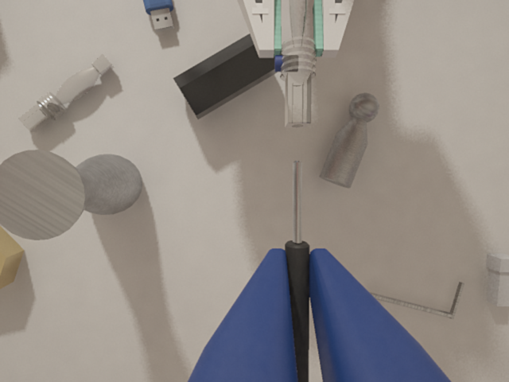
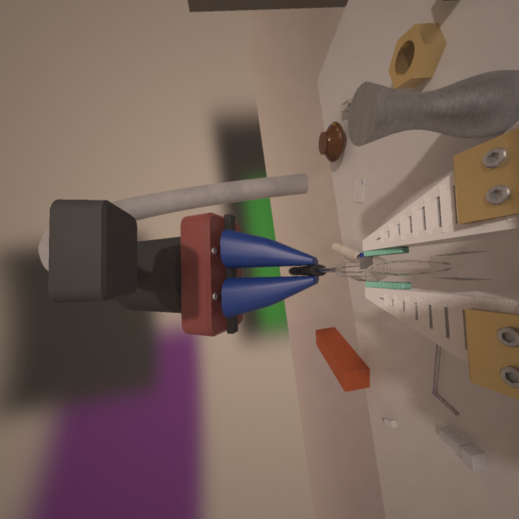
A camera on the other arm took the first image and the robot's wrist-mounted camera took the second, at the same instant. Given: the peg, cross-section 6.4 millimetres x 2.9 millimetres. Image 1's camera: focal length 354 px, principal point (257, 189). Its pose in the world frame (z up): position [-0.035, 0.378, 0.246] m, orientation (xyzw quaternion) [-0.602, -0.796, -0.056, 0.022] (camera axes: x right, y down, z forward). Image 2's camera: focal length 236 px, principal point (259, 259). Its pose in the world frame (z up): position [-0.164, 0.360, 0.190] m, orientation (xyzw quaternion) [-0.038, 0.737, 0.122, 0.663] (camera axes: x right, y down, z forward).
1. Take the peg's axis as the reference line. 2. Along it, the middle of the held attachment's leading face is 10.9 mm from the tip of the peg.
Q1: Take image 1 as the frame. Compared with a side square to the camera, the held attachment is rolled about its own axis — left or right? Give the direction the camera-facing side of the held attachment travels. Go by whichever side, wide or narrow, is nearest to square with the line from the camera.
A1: Right
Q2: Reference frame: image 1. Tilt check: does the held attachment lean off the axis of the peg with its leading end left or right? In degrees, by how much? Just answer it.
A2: 0.0°
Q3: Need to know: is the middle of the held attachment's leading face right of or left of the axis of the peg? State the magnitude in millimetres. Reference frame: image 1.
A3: 0.0 mm
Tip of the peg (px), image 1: (297, 161)
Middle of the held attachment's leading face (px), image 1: (297, 125)
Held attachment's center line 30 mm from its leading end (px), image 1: (297, 28)
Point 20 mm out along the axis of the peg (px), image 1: (297, 96)
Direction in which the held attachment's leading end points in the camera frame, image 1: [0.00, 1.00, 0.03]
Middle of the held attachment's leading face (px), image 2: (345, 269)
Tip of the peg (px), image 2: (336, 269)
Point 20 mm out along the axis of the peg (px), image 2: (354, 269)
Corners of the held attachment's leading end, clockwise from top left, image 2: (335, 263), (354, 262), (355, 276), (335, 276)
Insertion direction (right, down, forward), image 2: [-0.12, 0.06, 0.99]
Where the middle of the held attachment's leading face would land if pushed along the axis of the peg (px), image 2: (336, 269)
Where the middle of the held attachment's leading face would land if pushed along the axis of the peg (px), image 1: (297, 161)
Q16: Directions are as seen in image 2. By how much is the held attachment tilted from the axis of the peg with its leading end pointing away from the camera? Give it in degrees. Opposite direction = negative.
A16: 0.0
